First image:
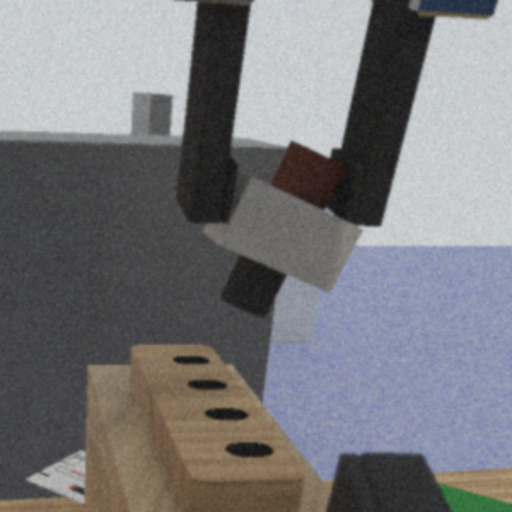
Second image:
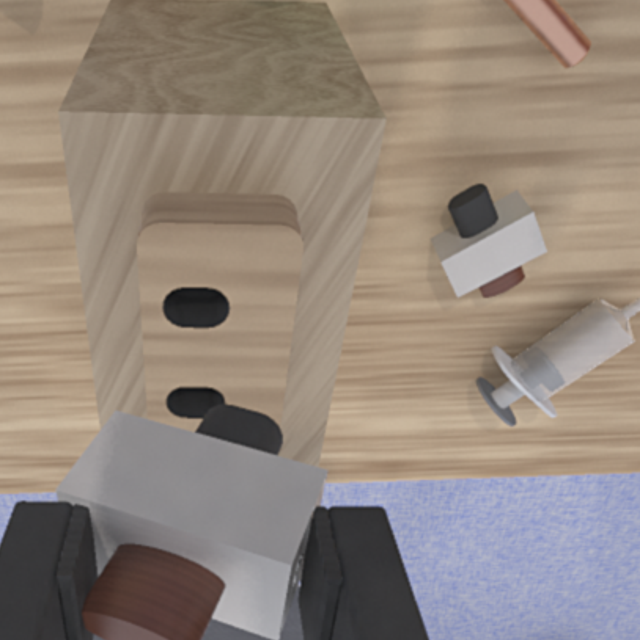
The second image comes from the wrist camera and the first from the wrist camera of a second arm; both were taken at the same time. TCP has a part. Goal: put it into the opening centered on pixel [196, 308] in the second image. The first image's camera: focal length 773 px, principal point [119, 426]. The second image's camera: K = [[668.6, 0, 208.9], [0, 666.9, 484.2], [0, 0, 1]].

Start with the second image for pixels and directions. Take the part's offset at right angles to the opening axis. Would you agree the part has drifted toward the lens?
Yes

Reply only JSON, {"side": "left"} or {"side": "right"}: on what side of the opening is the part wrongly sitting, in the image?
{"side": "right"}

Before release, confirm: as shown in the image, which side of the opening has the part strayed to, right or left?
Right

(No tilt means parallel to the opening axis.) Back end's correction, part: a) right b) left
a

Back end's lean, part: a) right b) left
b
